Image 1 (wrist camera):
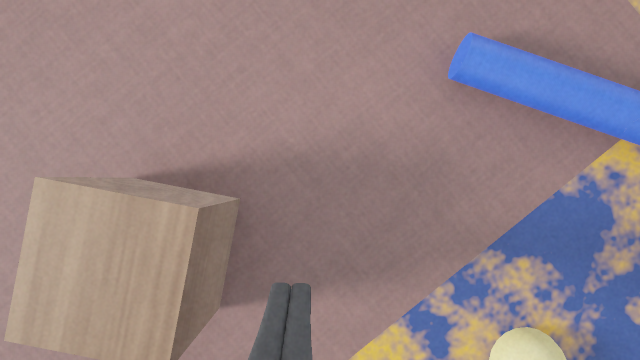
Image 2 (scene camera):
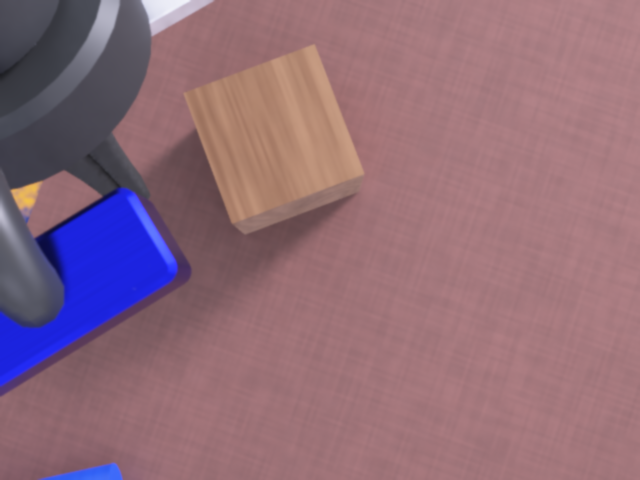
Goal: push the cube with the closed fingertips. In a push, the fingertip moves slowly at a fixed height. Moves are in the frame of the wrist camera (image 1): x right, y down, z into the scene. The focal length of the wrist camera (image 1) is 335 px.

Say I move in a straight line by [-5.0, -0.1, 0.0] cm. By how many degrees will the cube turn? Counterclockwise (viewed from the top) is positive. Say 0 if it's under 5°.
-12

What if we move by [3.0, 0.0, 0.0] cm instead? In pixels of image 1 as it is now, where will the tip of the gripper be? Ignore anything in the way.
[377, 296]

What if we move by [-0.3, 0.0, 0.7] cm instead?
[285, 289]

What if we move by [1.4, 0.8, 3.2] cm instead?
[328, 288]

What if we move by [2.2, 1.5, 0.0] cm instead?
[355, 339]
